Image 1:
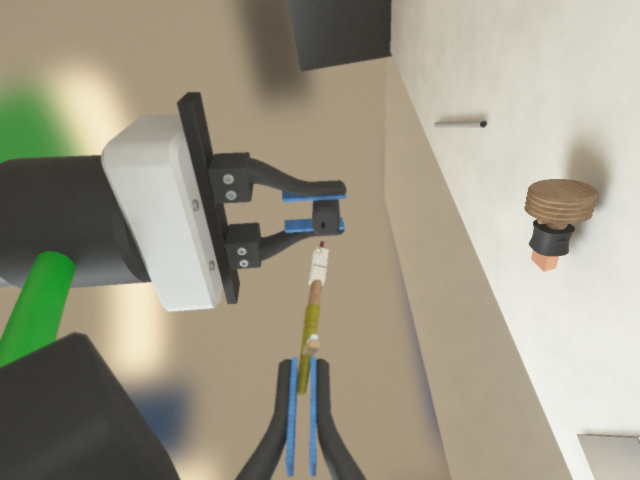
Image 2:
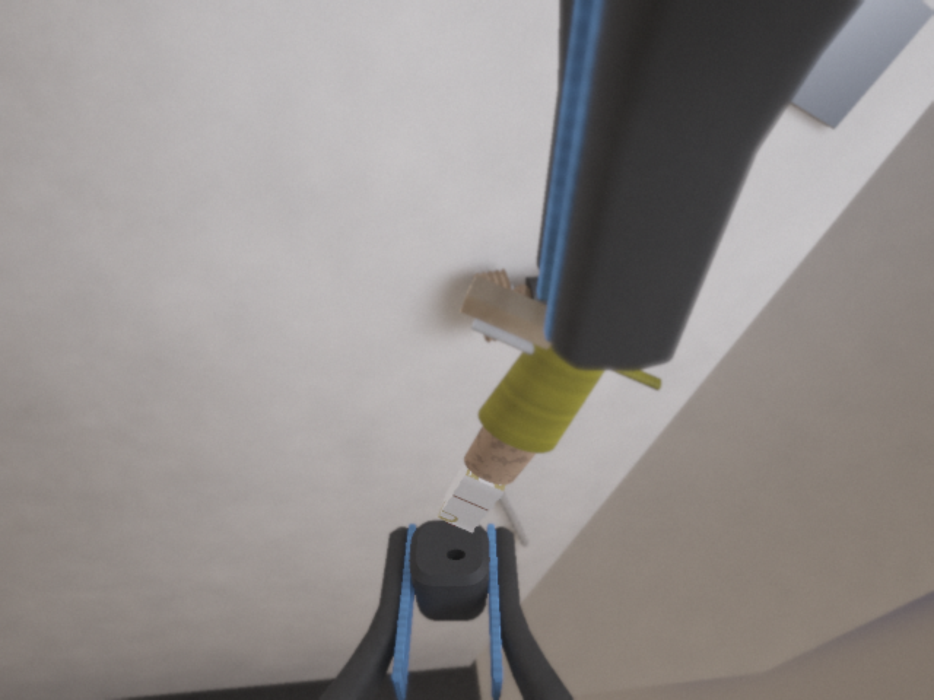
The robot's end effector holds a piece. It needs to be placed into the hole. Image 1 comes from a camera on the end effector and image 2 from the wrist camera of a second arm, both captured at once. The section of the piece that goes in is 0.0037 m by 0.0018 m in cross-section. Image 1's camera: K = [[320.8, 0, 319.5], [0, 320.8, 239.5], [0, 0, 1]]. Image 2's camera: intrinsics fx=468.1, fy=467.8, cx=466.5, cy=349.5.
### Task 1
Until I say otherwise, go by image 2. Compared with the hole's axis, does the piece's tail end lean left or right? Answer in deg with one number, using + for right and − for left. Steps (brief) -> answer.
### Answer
Tip at (452, 520)
30 mm back along its center line: (509, 439)
If it were straight, that would be at (447, 414)
The difference has a component of 59.8 px right
At about 7.42 px/mm, that's 59.8 / 7.42 = 8.1 mm
Its tail end leans asin(8.1 / 30) = 16° that way, so its tip points left
Final answer: 16

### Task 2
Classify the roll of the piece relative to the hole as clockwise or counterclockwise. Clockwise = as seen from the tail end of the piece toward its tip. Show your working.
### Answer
Across its tip, its midline runs from (443, 516) to (461, 524)
Matched to the hole, that would run from (442, 519) to (462, 521)
So it's rolled about 16° clockwise
Final answer: Clockwise

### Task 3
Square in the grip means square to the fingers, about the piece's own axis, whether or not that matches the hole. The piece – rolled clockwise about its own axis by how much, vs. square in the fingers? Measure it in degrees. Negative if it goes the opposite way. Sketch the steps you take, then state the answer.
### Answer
Across its tip, its midline runs from (443, 516) to (461, 524)
Square in the fingers, that would run from (442, 519) to (462, 522)
So it's rolled about 14° clockwise
Final answer: 14

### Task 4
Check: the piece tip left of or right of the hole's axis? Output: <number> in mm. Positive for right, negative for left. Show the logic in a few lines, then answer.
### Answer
Tip at (452, 520), hole at (455, 554)
Gap along the axis ≈ 15.0 mm
Pushed straight in, it lands at (454, 556)
Its miss has a component of 1.9 px left
Scale that way ≈ 4.96 px/mm
Offset = 1.9 / 4.96 = 0.4 mm
Final answer: -0.4

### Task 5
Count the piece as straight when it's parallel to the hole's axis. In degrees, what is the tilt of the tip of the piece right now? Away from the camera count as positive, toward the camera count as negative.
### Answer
+7°

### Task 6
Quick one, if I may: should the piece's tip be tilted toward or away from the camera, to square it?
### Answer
Toward
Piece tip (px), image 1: (322, 243)
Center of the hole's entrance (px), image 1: (323, 225)
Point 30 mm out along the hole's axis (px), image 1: (322, 265)
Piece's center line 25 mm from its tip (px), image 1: (315, 291)
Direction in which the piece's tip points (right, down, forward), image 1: [0.12, -0.79, 0.61]
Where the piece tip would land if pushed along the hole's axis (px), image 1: (322, 224)

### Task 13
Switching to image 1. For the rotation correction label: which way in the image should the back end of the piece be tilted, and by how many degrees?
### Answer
Right, 6°

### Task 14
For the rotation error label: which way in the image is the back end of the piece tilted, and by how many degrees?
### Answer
Left, 6°
